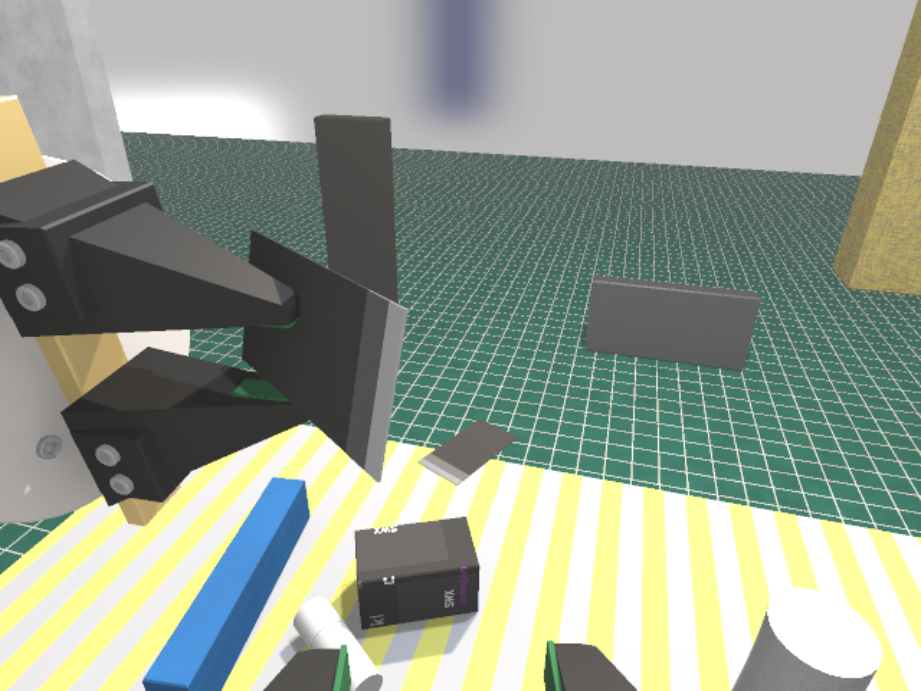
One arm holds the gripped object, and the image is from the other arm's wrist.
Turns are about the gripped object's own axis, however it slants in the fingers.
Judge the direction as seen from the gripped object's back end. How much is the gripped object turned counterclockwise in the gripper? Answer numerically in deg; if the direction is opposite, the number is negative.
19
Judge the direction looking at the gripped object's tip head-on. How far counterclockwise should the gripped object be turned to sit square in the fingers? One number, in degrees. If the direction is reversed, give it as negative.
19
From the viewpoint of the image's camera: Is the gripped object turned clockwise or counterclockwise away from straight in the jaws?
clockwise
